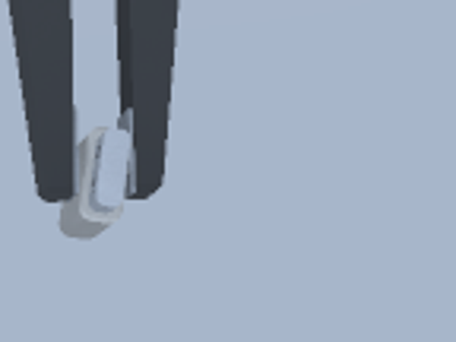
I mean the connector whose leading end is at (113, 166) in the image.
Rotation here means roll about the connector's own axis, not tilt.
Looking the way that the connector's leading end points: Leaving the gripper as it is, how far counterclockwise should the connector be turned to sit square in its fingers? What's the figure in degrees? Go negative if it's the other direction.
-9
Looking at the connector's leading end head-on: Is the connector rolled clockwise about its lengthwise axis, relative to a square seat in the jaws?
yes
